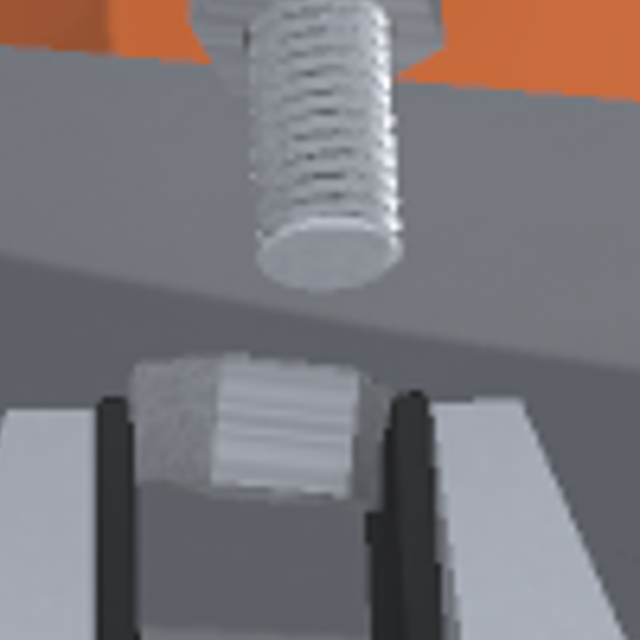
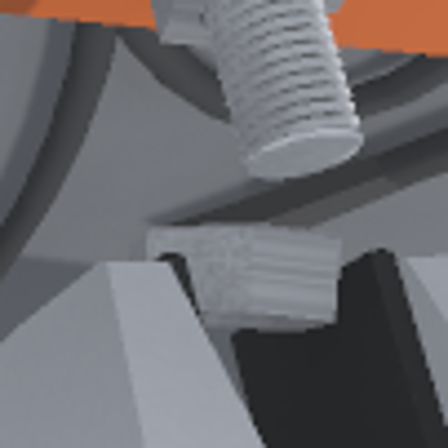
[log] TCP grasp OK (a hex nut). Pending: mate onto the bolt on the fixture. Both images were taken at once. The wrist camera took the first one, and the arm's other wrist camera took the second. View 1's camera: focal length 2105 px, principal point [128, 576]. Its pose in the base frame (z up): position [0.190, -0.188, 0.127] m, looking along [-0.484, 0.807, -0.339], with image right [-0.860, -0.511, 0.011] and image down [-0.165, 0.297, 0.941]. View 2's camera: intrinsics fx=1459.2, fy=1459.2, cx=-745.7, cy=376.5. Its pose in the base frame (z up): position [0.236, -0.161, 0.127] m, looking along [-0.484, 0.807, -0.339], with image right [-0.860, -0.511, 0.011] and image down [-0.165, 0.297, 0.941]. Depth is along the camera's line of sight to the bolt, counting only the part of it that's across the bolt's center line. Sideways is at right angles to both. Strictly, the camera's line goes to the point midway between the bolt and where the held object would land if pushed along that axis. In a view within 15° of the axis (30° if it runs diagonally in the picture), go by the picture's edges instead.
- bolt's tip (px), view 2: [303, 157]
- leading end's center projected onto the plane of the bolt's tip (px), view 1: [262, 306]

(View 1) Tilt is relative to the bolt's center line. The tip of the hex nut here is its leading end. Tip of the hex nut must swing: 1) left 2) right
1

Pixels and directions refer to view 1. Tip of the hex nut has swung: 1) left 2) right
2
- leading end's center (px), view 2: [230, 236]
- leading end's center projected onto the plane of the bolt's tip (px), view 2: [218, 190]

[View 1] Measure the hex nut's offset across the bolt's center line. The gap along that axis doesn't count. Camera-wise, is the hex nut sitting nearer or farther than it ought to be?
farther

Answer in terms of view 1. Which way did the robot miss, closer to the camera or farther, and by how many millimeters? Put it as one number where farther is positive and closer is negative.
+3.9 mm
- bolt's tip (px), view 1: [328, 259]

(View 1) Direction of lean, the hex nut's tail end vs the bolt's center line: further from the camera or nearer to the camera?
further

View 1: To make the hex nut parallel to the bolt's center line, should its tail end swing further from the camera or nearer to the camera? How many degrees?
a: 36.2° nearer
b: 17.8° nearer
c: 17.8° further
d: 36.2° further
b
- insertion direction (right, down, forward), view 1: [-0.01, -0.94, 0.34]
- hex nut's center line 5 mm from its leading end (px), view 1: [254, 492]
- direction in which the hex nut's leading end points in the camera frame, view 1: [0.09, -1.00, 0.02]
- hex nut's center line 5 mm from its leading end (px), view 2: [224, 319]
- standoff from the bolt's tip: 3.1 mm
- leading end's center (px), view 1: [265, 373]

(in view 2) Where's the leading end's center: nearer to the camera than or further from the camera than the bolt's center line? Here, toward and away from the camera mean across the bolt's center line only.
further

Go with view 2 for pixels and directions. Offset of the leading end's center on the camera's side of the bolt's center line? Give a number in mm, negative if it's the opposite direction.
-1.7
